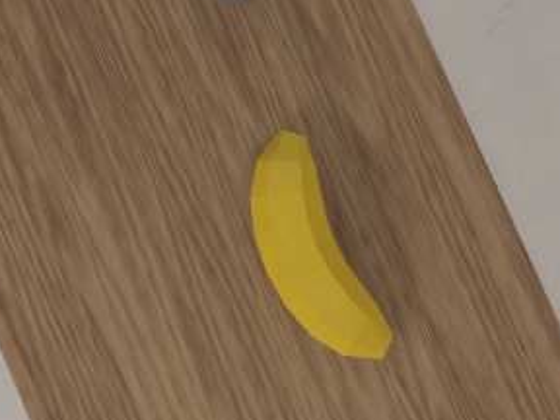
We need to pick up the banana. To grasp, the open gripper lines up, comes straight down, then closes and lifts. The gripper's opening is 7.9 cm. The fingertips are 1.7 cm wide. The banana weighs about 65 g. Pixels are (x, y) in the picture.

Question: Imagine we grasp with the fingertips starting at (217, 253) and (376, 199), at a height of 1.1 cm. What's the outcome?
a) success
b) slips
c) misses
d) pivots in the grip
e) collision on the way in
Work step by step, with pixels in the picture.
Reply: Way in: clear.
The fingers overlap it by 1.9 cm from their tips.
Width at the pads: 3.5 cm
Once gripped, the pads press on it head-on.
Weight: about 65 g
Center of mass: (309, 253), 1.5 cm horizontally from the middle of where it's gripped
The pads can hold that.
Answer: a
